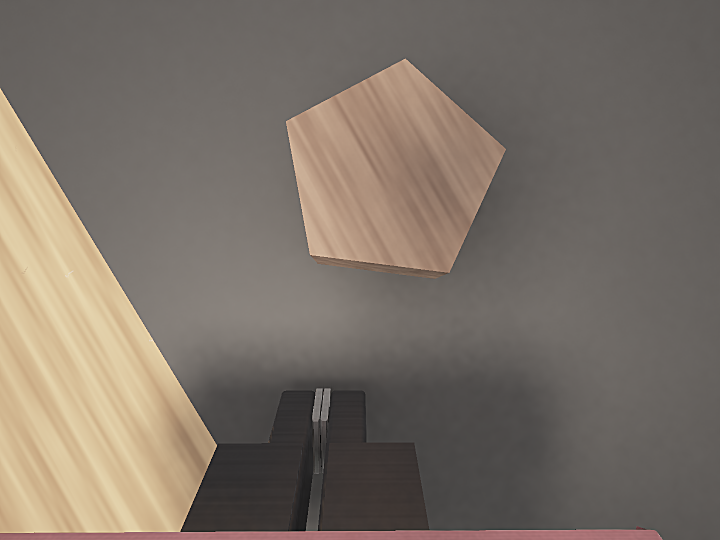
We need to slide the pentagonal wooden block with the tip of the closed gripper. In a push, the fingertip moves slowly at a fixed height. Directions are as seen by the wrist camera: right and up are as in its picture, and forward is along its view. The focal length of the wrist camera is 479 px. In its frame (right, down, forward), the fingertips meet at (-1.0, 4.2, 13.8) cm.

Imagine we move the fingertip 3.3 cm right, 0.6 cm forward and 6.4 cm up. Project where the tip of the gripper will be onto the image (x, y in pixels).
(435, 194)

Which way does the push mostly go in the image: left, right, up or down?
up

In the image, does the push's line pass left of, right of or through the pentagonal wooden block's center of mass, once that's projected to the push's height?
Right of it

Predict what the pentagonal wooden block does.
It slides, and turns counterclockwise by about 20° (seen from above).

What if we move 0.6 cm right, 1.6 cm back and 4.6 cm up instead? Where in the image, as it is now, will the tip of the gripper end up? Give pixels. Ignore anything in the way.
(343, 251)

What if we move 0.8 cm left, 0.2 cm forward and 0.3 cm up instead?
(295, 402)

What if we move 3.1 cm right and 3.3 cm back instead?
(454, 457)
